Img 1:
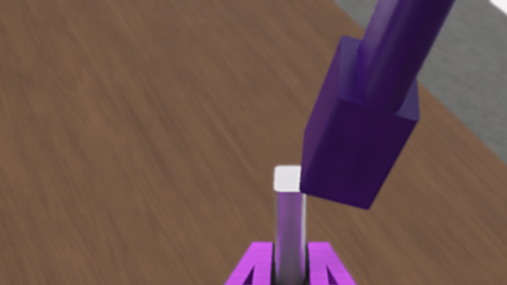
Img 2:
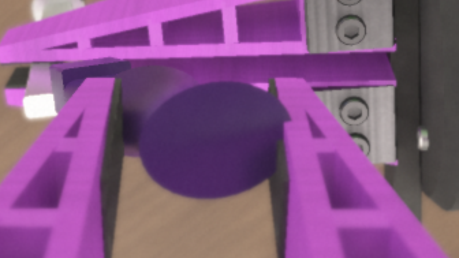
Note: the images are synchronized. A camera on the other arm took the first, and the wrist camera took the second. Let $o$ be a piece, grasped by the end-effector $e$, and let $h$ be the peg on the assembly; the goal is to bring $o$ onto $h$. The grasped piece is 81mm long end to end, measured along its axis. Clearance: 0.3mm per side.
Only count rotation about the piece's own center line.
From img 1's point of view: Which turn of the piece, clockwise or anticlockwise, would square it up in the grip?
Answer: Clockwise
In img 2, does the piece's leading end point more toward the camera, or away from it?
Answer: Away
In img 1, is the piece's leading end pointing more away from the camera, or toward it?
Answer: Away
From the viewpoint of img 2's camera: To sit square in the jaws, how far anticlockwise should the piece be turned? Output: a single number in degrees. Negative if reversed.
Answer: -7
